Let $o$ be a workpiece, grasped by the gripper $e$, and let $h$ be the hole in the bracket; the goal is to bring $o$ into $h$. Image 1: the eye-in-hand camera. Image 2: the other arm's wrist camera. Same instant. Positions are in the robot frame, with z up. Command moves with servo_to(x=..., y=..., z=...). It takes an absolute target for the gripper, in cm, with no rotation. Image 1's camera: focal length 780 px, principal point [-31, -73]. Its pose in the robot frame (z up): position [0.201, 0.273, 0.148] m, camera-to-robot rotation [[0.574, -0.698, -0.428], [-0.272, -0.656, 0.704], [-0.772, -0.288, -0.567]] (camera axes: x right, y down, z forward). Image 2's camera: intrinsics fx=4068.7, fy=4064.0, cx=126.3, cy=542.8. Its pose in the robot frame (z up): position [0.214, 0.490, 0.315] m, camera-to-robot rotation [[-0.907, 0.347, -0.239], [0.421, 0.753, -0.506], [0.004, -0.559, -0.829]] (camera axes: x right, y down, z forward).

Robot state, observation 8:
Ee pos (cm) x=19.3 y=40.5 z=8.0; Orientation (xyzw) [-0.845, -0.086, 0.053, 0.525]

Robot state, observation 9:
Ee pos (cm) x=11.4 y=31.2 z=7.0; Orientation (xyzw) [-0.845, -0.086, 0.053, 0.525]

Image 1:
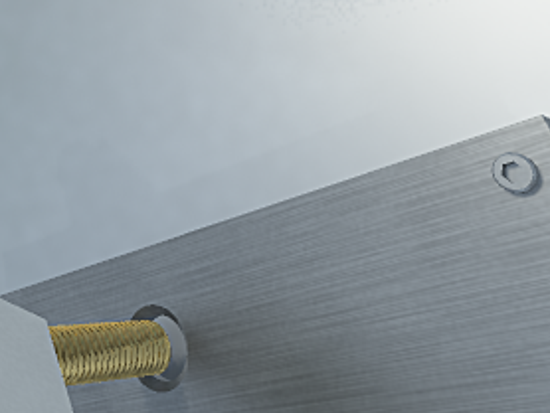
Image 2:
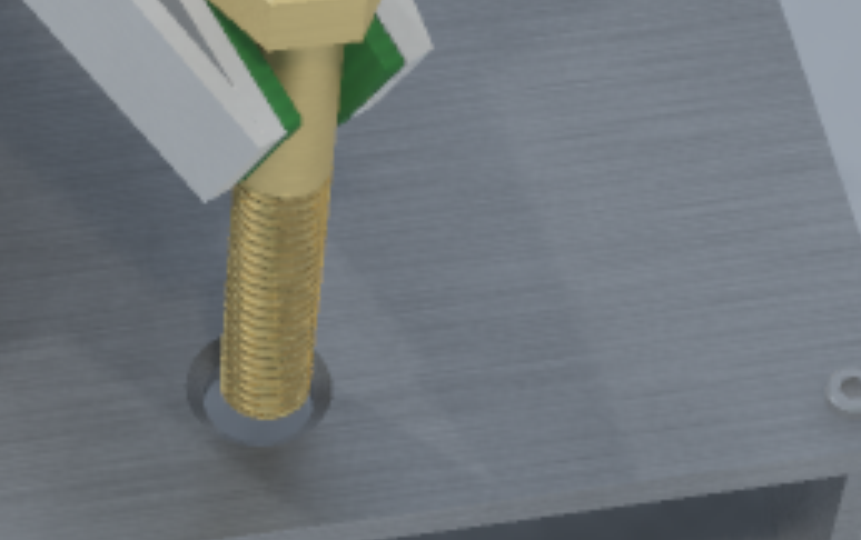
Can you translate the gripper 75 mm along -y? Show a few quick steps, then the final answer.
Now at x=11.4 y=31.2 z=7.0
Move by x=0.0 y=-7.5 z=0.0
x: 11.4 + 0.0 = 11.4
y: 31.2 - 7.5 = 23.7
z: 7.0 + 0.0 = 7.0
Answer: servo_to(x=11.4, y=23.7, z=7.0)
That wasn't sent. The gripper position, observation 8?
x=19.3 y=40.5 z=8.0
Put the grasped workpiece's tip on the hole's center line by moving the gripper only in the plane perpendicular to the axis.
servo_to(x=11.4, y=31.2, z=7.0)
